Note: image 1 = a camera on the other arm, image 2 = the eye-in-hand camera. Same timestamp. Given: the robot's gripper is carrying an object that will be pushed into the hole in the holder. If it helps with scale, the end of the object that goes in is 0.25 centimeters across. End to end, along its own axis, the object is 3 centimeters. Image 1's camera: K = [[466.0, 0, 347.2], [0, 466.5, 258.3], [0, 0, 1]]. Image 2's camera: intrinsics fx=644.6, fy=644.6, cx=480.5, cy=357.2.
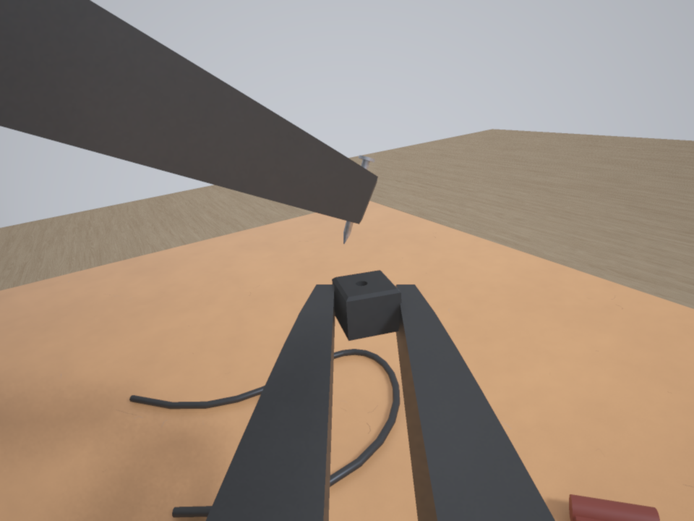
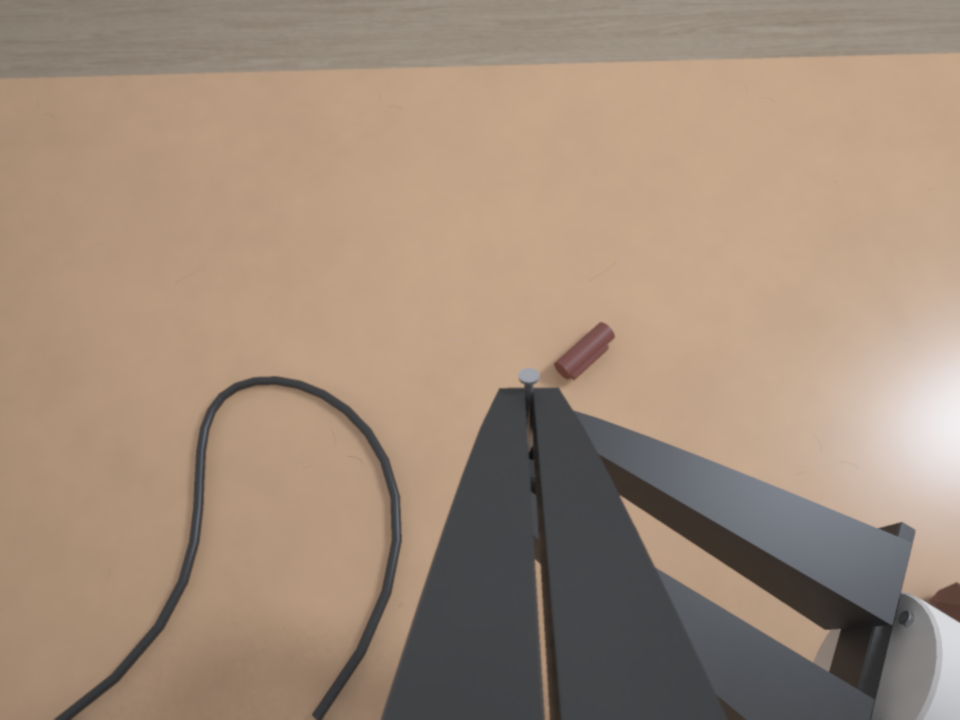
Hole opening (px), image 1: [361, 283]
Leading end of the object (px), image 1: [343, 244]
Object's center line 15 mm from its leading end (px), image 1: [355, 201]
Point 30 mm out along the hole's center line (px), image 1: [357, 200]
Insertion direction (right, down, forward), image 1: [0.06, 0.93, 0.36]
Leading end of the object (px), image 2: [528, 452]
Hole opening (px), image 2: [532, 453]
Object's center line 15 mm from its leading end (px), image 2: [528, 415]
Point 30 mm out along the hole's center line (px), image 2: [536, 415]
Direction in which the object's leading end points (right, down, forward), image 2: [0.04, 0.76, 0.65]
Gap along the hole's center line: 15.4 mm
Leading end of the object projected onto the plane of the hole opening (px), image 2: [526, 469]
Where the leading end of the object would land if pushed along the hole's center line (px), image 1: [346, 285]

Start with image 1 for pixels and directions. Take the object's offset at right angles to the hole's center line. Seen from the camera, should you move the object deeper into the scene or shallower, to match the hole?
Deeper

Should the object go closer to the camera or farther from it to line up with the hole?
Farther

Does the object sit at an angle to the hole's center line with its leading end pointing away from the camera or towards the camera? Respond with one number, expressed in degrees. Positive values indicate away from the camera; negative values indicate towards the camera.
-11

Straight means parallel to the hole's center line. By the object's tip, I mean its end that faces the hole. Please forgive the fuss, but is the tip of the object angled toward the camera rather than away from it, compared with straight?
Yes

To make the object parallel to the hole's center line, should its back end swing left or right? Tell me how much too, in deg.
18° left

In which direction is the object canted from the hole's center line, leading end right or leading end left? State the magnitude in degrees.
18° left

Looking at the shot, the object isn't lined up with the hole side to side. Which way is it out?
Left

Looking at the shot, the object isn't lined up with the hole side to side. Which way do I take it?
Right

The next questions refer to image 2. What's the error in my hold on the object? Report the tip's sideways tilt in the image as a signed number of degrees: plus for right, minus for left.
3°
